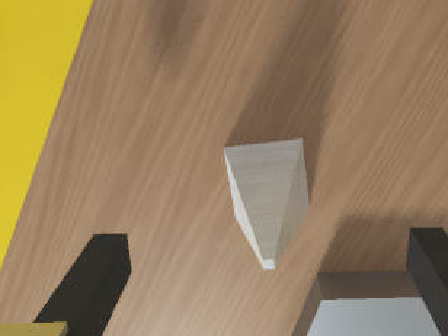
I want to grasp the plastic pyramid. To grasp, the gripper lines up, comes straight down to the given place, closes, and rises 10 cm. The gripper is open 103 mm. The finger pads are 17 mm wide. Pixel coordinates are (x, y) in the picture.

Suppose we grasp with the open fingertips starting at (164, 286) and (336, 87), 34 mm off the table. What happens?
It slips out as the fingers close.
